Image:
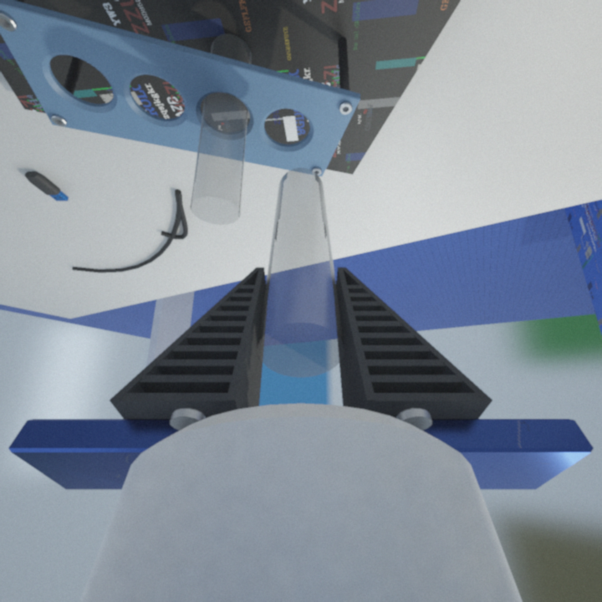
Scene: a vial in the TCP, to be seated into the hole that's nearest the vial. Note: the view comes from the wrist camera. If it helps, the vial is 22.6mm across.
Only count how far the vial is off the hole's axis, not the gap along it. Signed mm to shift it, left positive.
7.7 mm
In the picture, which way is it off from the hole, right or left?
right
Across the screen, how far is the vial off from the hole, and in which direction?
7.7 mm to the right
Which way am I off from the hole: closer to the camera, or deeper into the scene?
Closer to the camera.
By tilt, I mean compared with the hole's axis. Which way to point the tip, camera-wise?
Toward the camera.
